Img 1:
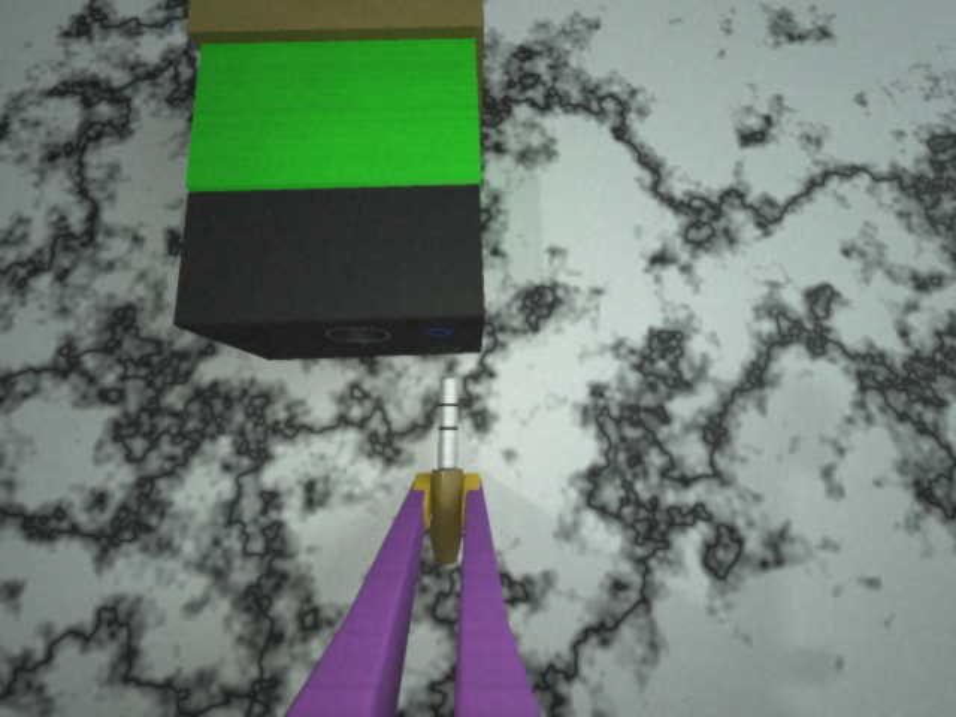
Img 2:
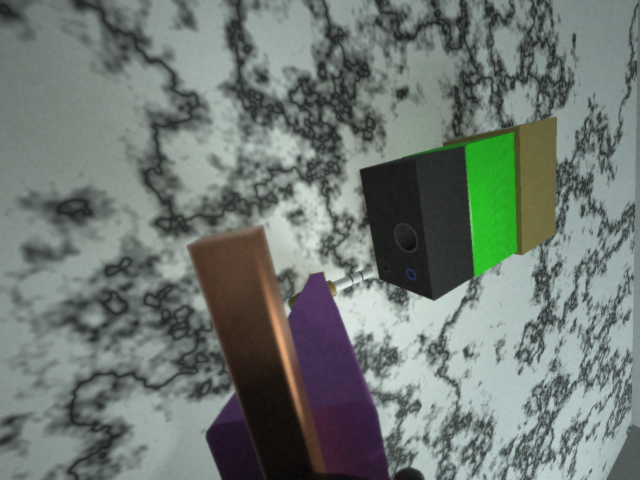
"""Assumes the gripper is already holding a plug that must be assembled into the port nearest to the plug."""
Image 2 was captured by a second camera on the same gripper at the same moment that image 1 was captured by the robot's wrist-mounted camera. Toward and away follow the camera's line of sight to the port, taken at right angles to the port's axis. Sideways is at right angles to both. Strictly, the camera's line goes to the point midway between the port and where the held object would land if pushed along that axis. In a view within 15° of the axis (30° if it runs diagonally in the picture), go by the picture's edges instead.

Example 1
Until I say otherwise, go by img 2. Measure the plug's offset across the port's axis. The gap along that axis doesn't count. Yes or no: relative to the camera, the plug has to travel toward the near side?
Yes
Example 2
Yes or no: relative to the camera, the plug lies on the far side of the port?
Yes
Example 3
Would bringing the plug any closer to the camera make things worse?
No
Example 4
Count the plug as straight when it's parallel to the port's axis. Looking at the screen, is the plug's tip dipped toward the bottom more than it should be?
Yes
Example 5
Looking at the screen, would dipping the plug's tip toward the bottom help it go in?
No
